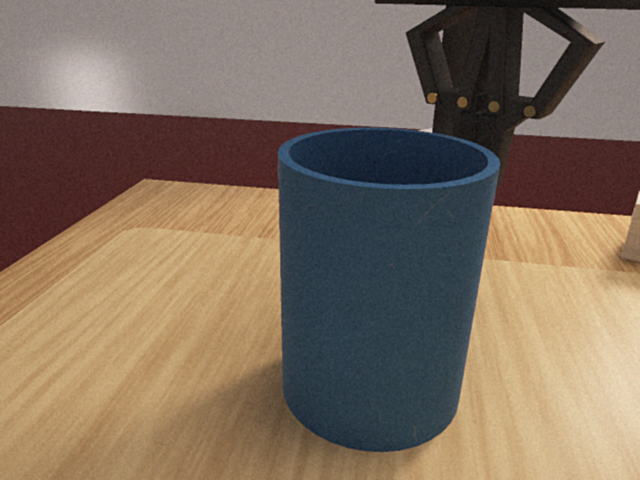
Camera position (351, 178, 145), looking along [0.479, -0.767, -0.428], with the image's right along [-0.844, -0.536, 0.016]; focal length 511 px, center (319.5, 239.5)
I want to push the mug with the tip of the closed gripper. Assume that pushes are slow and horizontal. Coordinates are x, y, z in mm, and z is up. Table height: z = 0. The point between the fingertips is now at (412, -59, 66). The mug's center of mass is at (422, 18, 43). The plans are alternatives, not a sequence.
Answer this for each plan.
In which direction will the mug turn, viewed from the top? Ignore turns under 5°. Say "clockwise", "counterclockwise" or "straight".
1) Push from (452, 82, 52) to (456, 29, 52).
clockwise
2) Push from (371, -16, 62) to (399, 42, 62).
clockwise
